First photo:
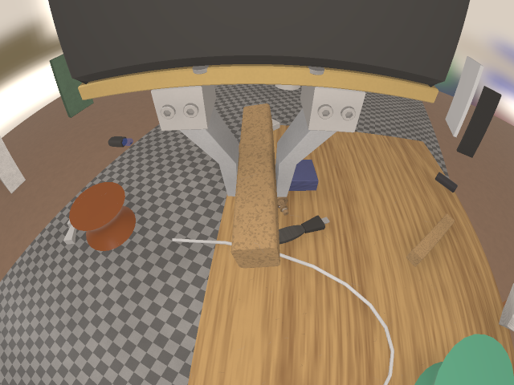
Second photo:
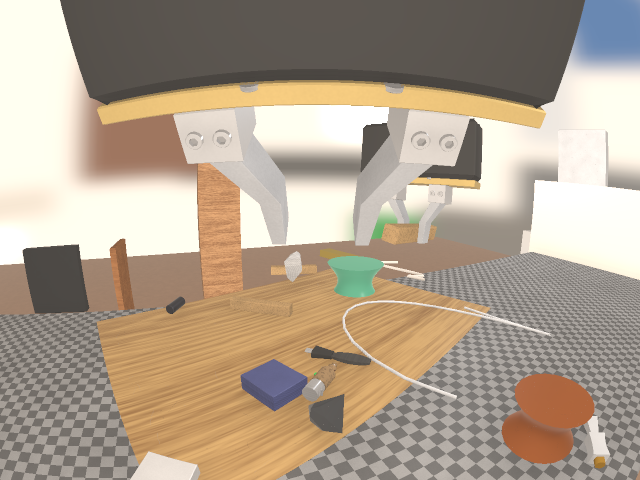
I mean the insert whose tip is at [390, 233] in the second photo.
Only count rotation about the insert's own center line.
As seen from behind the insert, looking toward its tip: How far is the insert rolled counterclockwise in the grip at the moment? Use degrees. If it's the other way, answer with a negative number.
10
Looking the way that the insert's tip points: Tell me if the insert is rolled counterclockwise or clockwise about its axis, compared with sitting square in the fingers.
Counterclockwise
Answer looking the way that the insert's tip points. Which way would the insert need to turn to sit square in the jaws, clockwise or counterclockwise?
Clockwise
